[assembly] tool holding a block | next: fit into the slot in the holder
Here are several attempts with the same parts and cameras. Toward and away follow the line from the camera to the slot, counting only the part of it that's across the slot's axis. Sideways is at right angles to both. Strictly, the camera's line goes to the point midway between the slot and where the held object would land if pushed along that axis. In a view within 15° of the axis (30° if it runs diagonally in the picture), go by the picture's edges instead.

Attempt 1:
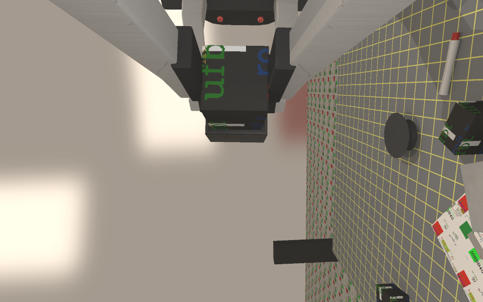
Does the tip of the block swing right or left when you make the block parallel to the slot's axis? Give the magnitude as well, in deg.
0 degrees
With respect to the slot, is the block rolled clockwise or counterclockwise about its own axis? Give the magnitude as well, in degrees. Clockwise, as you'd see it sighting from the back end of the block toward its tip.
0 degrees
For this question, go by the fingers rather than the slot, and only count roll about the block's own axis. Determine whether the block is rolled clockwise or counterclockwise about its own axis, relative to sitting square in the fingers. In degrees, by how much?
0 degrees
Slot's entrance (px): (236, 104)
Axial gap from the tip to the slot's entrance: 6.3 mm

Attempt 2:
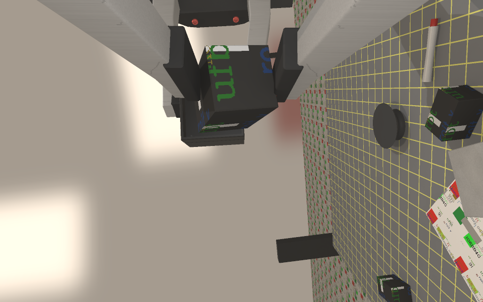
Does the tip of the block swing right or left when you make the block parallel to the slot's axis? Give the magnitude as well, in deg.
Right, 16 degrees
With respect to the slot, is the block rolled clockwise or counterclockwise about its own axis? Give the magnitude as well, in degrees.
Counterclockwise, 5 degrees
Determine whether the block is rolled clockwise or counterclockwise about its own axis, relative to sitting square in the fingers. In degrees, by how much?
Counterclockwise, 10 degrees
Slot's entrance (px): (211, 107)
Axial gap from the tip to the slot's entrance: 4.1 mm

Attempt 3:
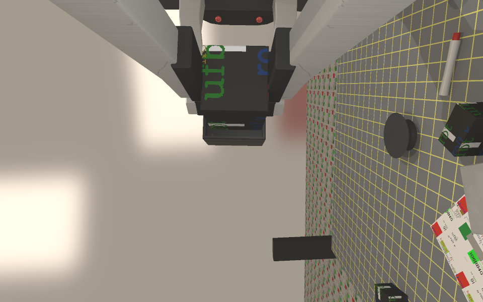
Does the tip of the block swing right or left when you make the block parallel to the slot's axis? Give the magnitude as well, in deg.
0 degrees
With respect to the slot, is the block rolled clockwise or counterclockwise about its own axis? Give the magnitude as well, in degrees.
0 degrees
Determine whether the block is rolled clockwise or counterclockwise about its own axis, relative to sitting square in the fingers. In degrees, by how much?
0 degrees
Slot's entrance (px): (234, 108)
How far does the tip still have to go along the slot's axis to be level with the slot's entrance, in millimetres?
Hard to tell from nearly end-on: probably 0 to 13 mm. A look from the side would settle it.

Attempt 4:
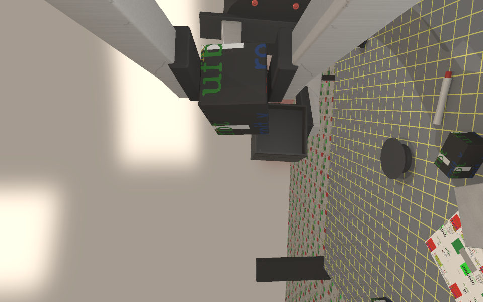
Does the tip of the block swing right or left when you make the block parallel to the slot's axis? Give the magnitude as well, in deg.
Left, 10 degrees
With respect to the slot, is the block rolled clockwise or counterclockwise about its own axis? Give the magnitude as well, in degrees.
Counterclockwise, 2 degrees
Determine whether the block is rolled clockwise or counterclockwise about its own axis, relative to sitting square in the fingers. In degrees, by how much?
0 degrees
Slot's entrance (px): (281, 128)
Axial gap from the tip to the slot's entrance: 31.2 mm

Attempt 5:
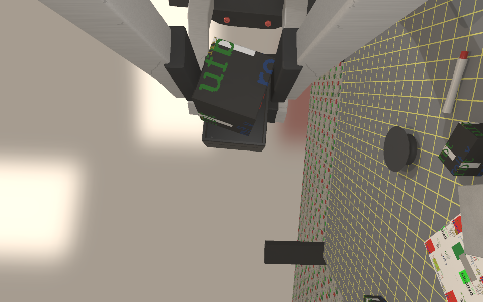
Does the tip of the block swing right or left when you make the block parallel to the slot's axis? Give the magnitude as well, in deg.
Right, 2 degrees
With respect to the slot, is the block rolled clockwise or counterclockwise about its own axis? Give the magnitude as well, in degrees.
Clockwise, 14 degrees
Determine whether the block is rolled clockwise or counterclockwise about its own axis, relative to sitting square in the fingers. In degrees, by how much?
Clockwise, 18 degrees
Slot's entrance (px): (236, 112)
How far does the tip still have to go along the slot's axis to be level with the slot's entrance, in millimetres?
Hard to tell from nearly end-on: probably 0 to 11 mm. A look from the side would settle it.

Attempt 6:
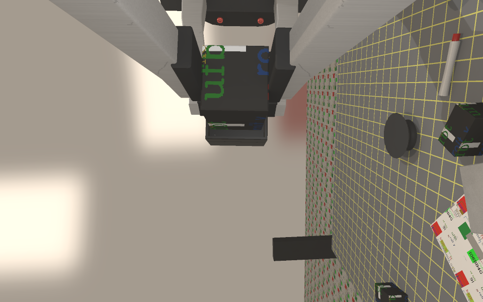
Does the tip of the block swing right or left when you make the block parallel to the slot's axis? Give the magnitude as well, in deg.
0 degrees
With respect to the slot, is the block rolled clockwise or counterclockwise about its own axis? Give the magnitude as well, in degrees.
0 degrees
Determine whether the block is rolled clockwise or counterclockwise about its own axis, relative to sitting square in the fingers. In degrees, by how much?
0 degrees
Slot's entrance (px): (236, 108)
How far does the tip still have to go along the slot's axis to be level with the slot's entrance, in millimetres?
Hard to tell from nearly end-on: probably 0 to 15 mm. A look from the side would settle it.

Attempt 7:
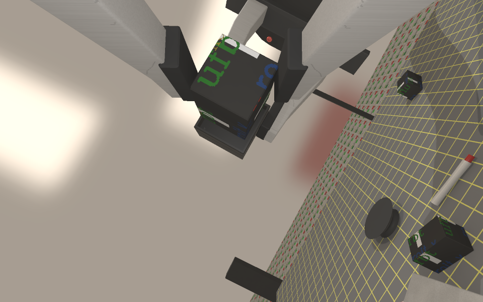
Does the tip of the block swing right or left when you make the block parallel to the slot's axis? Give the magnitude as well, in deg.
0 degrees
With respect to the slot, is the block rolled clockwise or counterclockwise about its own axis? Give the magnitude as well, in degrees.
0 degrees
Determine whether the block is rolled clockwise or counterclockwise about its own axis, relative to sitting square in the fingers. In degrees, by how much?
Clockwise, 28 degrees
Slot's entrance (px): (232, 116)
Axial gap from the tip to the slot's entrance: 20.3 mm

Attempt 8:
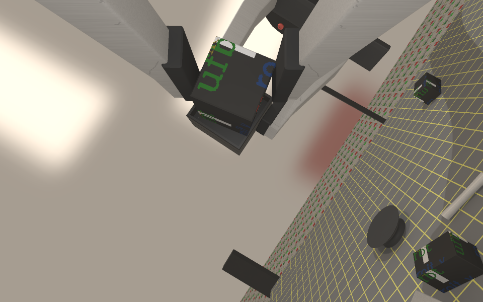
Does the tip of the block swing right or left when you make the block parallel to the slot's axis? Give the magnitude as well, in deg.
Right, 1 degree
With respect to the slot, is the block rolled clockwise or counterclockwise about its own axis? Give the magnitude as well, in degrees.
Counterclockwise, 11 degrees
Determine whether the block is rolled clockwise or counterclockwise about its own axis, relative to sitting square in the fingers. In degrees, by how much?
Clockwise, 22 degrees
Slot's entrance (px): (230, 106)
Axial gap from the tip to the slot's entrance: 1.7 mm
